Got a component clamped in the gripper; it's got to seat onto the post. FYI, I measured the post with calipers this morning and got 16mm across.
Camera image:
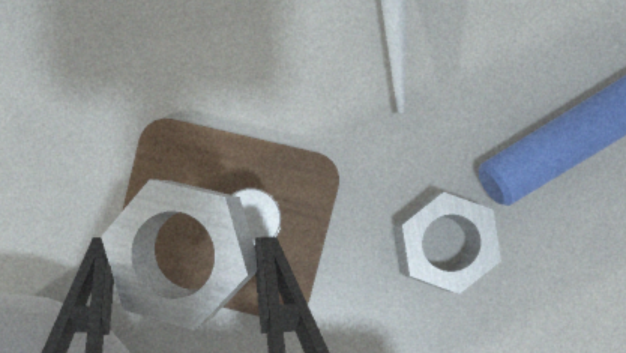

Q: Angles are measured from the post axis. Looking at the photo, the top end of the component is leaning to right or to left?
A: left
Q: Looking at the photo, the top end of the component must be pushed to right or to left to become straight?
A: right
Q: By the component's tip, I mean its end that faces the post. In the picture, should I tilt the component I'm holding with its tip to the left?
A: Yes
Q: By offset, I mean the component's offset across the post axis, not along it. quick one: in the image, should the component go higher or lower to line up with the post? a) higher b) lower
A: a
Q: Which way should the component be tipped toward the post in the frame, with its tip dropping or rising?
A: dropping
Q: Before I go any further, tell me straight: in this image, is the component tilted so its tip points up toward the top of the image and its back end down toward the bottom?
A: Yes
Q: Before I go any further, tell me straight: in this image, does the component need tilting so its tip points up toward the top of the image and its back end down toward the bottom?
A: No
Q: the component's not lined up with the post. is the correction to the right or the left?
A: to the right
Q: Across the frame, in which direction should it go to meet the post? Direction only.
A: right
